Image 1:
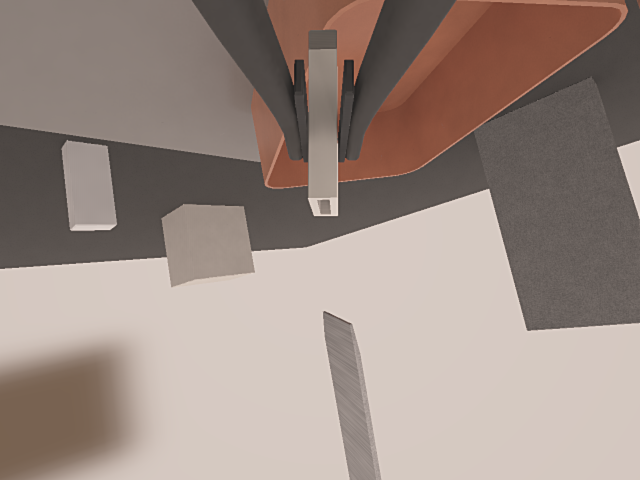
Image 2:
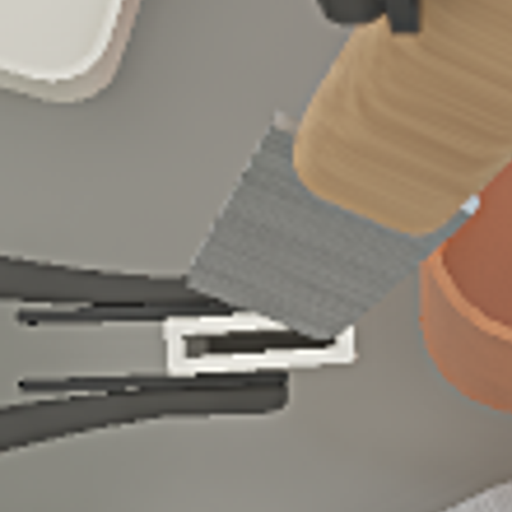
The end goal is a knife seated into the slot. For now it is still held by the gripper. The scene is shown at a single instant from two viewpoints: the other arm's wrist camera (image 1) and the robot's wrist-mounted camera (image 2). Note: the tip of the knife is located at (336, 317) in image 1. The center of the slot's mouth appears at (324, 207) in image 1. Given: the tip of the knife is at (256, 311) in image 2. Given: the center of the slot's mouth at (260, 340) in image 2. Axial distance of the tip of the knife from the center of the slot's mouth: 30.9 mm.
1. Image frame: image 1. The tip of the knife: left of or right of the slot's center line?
right

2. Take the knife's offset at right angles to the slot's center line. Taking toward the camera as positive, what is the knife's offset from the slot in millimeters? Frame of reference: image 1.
-2 mm

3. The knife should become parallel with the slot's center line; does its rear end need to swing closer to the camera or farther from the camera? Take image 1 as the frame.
closer

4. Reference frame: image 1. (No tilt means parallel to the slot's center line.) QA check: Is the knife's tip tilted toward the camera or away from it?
The tip is tilted 13° toward the camera.

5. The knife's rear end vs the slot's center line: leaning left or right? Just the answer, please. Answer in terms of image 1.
right

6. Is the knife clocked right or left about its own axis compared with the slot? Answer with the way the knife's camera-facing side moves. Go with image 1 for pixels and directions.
right
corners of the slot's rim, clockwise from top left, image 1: (316, 199), (329, 199), (331, 214), (320, 214)
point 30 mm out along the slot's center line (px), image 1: (324, 314)
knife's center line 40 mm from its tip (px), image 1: (359, 449)
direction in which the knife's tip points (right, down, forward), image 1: [-0.17, -0.98, -0.10]
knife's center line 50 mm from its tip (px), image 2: (340, 208)
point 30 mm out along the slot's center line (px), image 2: (246, 338)
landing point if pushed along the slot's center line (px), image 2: (269, 317)
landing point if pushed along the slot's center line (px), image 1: (335, 208)
